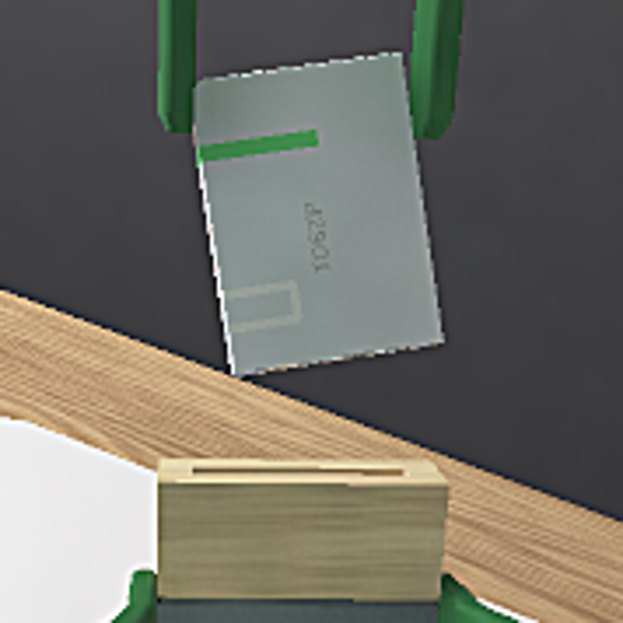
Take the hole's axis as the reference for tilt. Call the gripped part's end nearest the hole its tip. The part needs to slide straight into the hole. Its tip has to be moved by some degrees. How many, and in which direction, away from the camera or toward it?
14 degrees, away from the camera.
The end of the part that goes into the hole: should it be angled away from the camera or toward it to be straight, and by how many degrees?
Away from the camera, 14°
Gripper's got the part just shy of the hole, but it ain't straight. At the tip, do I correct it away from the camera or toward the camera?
Away
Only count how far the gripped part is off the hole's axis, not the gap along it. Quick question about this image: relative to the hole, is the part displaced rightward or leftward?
It's displaced rightward.
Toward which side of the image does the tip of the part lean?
Right
